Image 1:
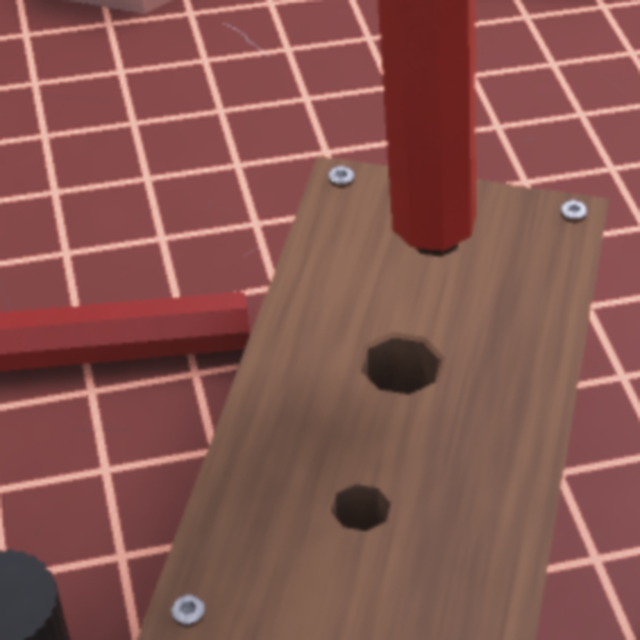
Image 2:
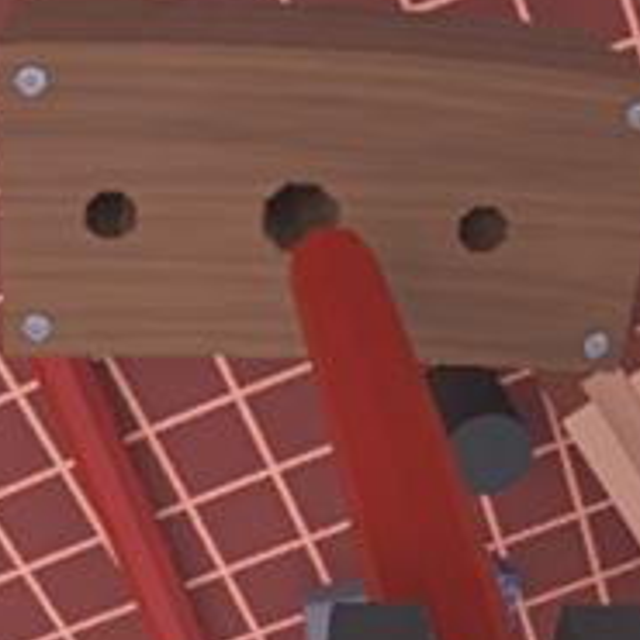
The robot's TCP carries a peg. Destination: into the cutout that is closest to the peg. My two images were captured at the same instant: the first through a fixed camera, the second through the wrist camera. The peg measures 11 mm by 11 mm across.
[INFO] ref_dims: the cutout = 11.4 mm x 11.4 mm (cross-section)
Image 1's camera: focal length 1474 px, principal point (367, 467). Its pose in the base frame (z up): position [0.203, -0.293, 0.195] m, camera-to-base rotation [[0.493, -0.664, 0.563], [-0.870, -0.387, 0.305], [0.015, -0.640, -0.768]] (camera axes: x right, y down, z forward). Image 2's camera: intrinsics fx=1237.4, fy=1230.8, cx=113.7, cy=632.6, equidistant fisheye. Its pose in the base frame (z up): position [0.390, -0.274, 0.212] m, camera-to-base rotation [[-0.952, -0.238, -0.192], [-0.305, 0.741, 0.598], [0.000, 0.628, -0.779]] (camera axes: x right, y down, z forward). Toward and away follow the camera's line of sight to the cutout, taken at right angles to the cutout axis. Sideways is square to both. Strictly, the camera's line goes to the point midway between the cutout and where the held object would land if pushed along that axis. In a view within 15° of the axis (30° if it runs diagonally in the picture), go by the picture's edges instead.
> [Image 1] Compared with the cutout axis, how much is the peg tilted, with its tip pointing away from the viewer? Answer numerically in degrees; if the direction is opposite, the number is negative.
-1
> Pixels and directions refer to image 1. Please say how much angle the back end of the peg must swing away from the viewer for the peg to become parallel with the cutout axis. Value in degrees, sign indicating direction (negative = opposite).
-1
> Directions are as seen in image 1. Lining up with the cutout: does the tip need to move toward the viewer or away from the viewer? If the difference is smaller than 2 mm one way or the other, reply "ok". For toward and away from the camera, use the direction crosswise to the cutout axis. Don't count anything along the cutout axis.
ok
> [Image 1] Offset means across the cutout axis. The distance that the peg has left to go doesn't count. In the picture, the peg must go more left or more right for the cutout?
More left
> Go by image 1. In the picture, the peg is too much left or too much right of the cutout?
Too much right
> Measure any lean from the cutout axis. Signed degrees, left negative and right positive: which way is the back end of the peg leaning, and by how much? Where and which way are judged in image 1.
-4°
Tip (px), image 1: (434, 222)
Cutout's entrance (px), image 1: (401, 362)
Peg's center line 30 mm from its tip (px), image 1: (427, 33)
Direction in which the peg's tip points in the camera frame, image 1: [0.06, 0.65, 0.76]
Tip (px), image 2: (331, 266)
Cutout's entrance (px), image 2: (301, 219)
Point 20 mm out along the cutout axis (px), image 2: (320, 267)
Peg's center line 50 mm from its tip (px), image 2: (403, 492)
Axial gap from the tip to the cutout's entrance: 28.6 mm
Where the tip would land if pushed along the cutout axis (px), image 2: (302, 197)
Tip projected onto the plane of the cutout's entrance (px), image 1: (424, 366)
